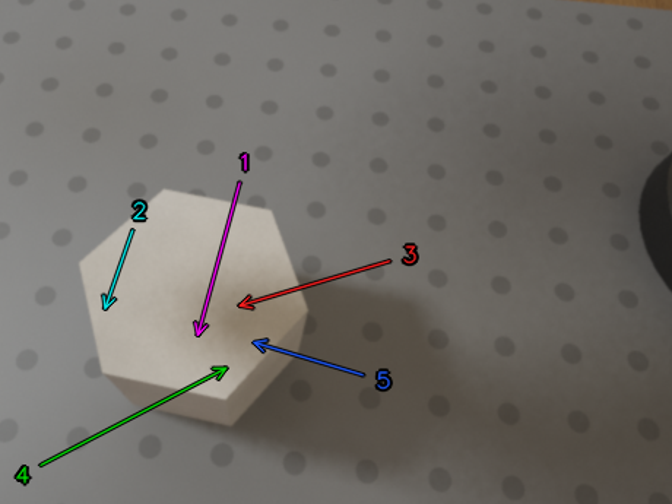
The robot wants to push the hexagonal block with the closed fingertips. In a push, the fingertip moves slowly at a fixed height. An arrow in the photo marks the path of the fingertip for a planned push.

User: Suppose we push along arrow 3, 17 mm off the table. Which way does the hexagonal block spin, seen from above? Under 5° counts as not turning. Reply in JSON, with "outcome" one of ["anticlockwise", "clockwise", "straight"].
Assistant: {"outcome": "straight"}

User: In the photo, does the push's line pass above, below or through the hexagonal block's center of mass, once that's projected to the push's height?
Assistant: Through it

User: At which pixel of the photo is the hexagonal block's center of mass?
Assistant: (198, 312)

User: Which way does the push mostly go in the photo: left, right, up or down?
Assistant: left

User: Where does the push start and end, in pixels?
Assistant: From (389, 261) to (239, 305)
